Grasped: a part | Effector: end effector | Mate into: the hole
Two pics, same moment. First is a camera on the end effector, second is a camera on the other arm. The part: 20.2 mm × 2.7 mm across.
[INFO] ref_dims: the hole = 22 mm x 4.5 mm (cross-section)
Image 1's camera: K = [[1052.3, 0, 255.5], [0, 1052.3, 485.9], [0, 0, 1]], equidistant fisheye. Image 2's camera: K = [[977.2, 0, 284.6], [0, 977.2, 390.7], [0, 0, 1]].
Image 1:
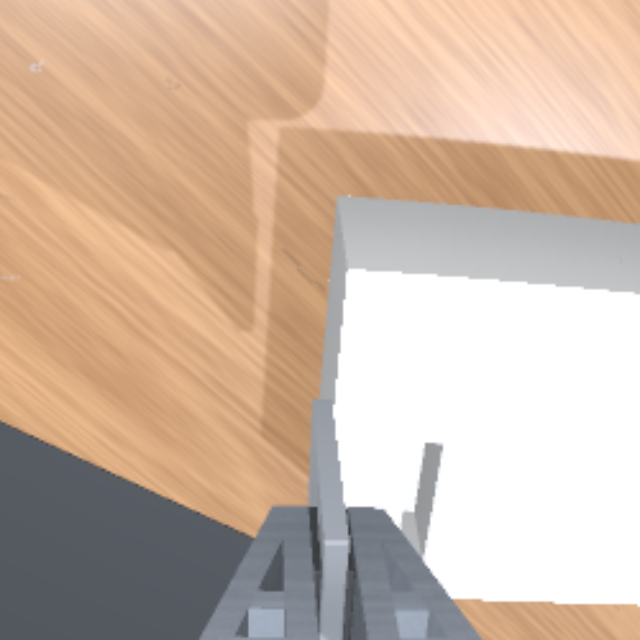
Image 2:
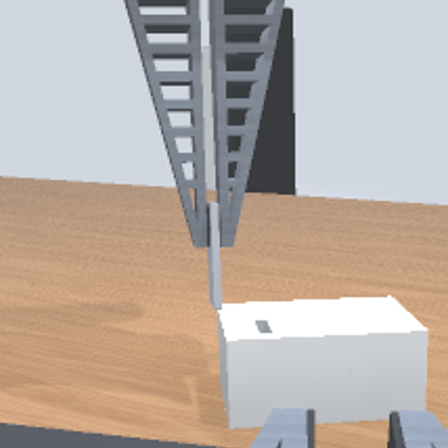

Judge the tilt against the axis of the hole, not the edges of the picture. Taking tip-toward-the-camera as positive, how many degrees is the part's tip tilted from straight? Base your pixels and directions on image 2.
5 degrees
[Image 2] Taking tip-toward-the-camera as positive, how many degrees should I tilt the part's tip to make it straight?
-5 degrees
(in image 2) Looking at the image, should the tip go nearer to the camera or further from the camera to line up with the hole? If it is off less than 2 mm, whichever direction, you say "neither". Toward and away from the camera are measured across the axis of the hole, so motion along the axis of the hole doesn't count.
nearer
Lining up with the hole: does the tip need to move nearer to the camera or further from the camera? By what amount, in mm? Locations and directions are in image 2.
nearer, 9.0 mm
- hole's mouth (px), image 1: (418, 507)
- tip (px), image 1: (319, 464)
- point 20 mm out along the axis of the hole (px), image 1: (433, 591)
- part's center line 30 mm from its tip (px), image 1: (329, 587)
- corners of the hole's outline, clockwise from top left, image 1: (413, 444), (444, 446), (423, 565), (395, 563)
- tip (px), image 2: (215, 305)
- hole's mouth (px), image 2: (263, 325)
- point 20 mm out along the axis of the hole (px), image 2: (262, 269)
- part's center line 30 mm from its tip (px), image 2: (212, 220)
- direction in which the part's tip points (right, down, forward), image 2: [0.02, 0.97, 0.23]
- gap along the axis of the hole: 5.7 mm
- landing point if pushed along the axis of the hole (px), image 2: (216, 320)
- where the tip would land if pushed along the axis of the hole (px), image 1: (318, 443)
